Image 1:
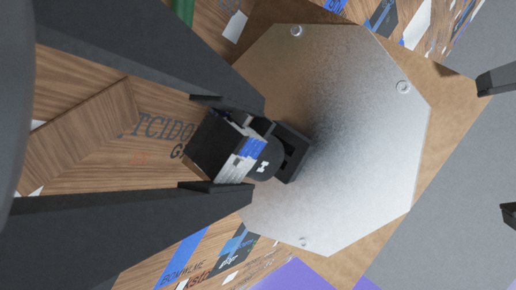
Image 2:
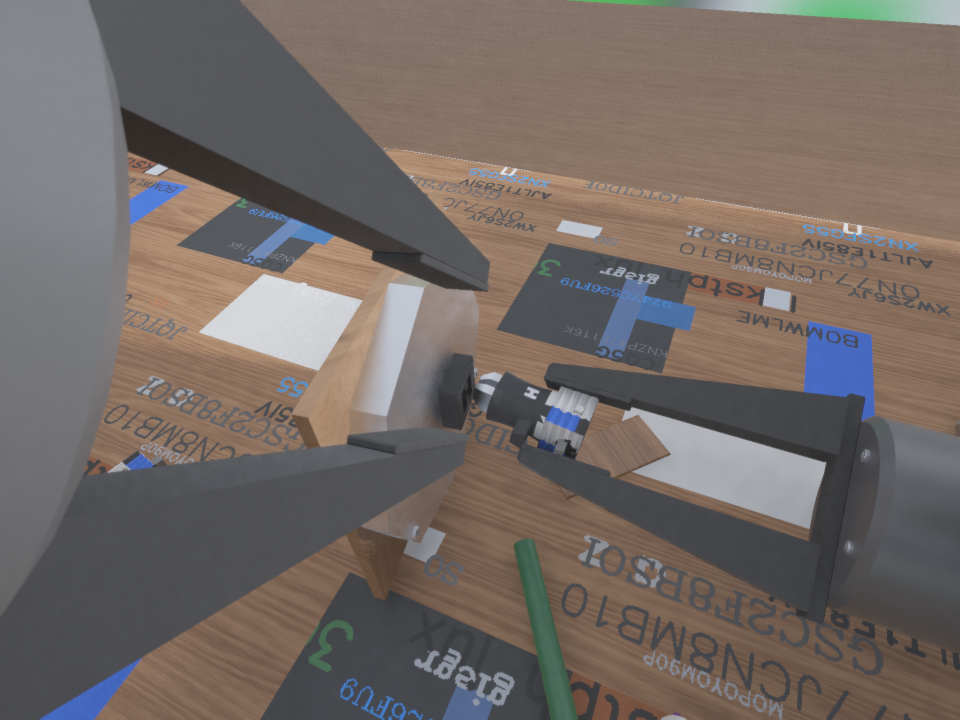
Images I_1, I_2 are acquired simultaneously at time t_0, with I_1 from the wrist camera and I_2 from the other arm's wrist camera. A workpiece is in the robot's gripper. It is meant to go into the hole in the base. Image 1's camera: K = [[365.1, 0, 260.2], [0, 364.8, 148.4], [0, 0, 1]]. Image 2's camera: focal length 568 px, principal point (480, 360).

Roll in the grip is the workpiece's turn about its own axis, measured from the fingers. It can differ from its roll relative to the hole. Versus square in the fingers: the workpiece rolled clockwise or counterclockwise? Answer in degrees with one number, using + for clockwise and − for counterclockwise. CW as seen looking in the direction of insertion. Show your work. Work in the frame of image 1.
Across its leading end, its midline runs from (267, 166) to (276, 153)
Square in the fingers, that would run from (270, 167) to (273, 152)
So it's rolled about 28° clockwise
Answer: 28
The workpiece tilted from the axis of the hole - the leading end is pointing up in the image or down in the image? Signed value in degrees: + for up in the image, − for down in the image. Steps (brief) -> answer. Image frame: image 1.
Leading end at (272, 160)
50 mm back along its center line: (218, 145)
If it were straight, that would be at (218, 171)
The difference has a component of 25.7 px up in the image
At about 2.39 px/mm, that's 25.7 / 2.39 = 10.8 mm
Its rear end leans asin(10.8 / 50) = 12° that way, so its leading end points down in the image
Answer: -12
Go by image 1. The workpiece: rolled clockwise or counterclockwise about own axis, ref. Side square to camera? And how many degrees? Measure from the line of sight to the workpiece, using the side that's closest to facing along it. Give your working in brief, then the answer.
Across its leading end, its midline runs from (267, 166) to (276, 153)
Square to the camera, that would run from (270, 167) to (274, 152)
So it's rolled about 22° clockwise
Answer: Clockwise, 22°
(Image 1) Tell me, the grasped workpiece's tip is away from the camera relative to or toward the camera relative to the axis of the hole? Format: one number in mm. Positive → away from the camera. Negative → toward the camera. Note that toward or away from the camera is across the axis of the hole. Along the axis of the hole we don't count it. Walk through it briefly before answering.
Image 1: leading end at (272, 160), hole at (278, 152)
Image 2: leading end at (477, 387), hole at (467, 393)
Let g be the gap along the axis, d the offset away from image 1's camera, and s the offset downward in image 1
s ≈ 3.5 mm
In image 1 it looks 4.3 mm out along the axis: 0.44 g + 0.9 d - 0.02 s = 4.3
In image 2 it looks 4.4 mm out along the axis: 0.97 g + 0.23 d - 0.02 s = 4.4
Solving: g = 3.9 mm, d = 2.9 mm
Answer: 2.9
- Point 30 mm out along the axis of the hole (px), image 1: (251, 157)
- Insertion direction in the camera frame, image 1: [0.47, -0.07, 0.88]
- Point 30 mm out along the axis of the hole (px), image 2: (529, 404)
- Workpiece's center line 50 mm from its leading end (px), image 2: (576, 428)
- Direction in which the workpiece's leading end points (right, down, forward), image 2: [-0.90, -0.36, 0.23]
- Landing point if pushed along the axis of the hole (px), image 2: (469, 385)
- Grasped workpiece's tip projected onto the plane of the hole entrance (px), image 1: (275, 159)
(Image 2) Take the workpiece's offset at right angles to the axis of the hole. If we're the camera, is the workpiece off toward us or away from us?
away from us
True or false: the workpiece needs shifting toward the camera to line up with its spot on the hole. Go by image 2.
True
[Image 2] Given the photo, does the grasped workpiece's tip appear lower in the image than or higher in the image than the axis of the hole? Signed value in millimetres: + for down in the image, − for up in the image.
-3.6
